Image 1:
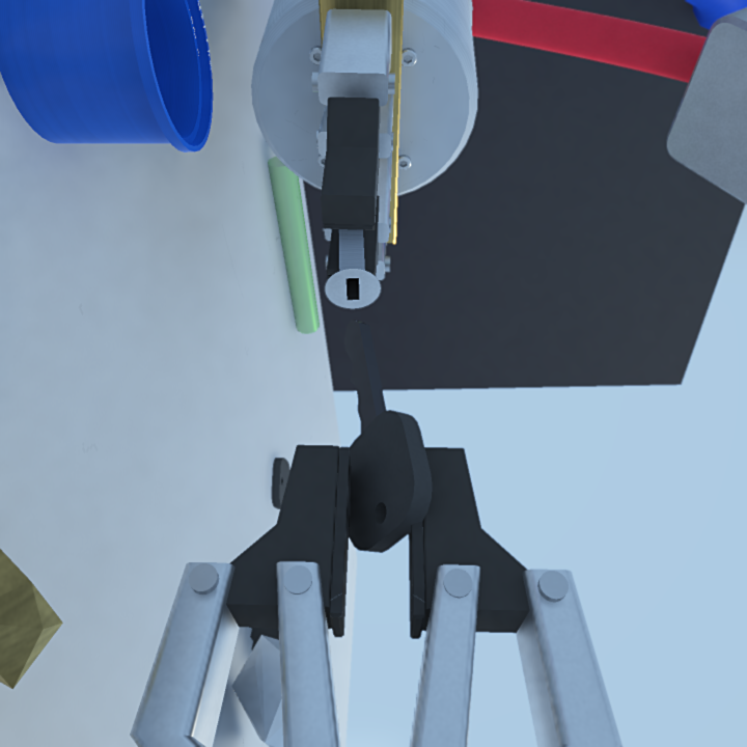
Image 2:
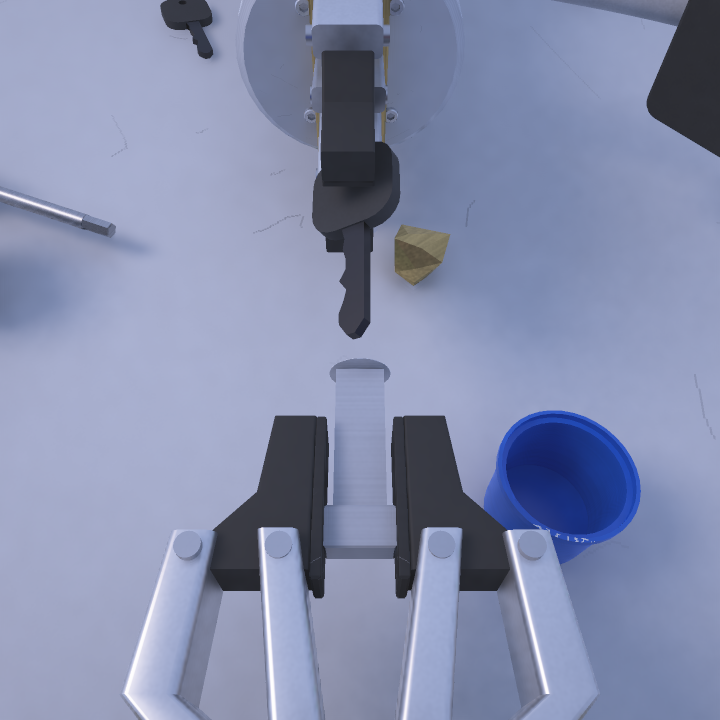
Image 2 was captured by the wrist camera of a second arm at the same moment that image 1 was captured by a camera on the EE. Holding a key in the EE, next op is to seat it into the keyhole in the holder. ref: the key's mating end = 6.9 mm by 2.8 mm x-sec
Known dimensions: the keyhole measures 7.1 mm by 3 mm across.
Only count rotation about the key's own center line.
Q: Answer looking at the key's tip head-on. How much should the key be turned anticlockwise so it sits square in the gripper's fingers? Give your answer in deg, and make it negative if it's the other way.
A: -31
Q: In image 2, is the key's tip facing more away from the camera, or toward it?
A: Toward
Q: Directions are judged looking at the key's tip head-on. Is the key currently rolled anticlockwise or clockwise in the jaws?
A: Anticlockwise
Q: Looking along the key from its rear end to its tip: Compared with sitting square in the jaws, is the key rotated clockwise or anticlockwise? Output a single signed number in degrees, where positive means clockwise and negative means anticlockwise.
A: 31
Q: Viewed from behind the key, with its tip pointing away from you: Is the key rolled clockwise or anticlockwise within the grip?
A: Clockwise
